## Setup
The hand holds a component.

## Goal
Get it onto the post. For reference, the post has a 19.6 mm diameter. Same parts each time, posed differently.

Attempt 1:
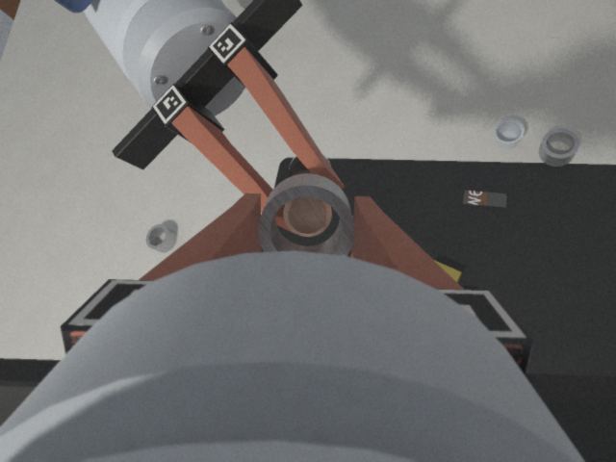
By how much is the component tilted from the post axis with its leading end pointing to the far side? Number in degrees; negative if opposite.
0
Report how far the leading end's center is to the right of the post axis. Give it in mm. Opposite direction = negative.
0.0
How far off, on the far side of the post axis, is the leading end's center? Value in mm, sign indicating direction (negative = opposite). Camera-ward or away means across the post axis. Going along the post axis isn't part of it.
0.0
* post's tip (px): (307, 215)
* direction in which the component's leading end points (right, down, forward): [0.01, -0.33, 0.94]

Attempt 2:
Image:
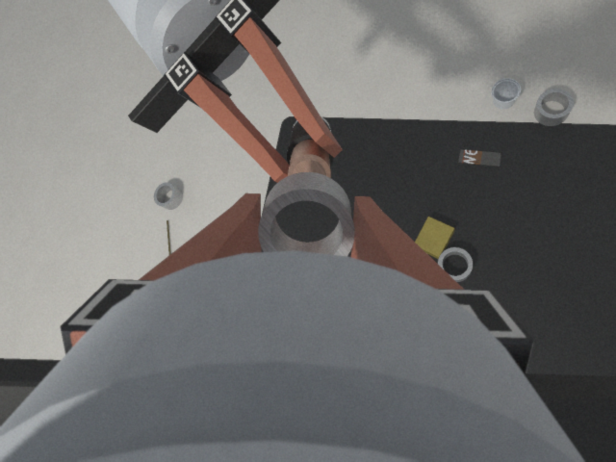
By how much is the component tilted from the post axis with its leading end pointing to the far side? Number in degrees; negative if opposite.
0
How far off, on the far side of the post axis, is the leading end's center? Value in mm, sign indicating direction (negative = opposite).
5.8
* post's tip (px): (309, 176)
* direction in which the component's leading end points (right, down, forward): [0.01, -0.42, 0.91]

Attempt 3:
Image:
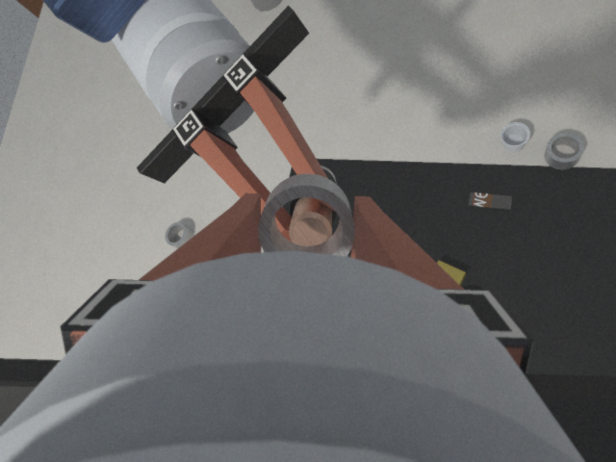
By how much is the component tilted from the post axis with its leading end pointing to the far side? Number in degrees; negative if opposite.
2
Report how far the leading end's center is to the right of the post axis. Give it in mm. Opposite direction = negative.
-2.2
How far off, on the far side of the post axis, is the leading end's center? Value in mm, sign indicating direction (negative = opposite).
-14.6
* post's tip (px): (310, 233)
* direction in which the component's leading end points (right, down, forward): [0.01, -0.33, 0.94]

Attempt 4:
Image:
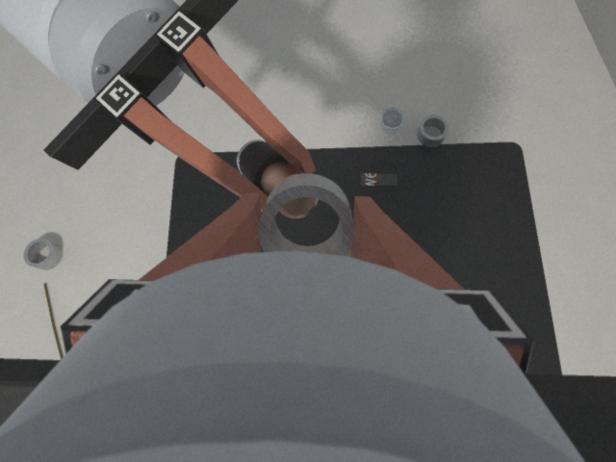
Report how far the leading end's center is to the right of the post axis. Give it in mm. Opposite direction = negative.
-0.1
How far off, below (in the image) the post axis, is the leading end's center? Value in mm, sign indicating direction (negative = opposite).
4.0
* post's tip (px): (298, 198)
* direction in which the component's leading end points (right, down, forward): [0.01, -0.33, 0.94]

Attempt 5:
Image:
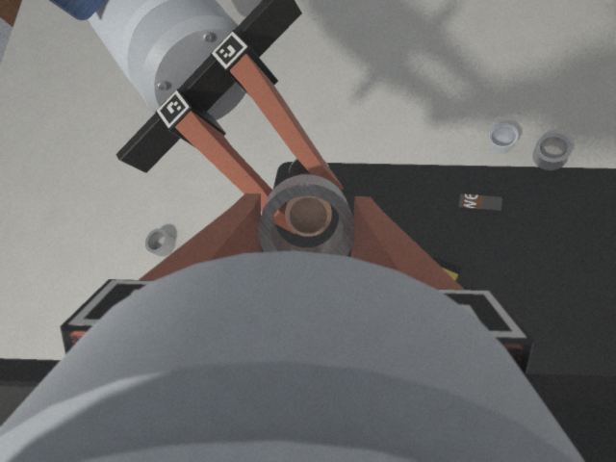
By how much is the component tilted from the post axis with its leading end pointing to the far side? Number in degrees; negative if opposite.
2
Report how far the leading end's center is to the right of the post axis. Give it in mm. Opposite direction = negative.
-0.7
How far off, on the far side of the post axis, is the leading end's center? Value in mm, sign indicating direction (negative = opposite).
-1.3
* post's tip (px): (308, 215)
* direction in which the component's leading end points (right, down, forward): [-0.02, -0.29, 0.96]
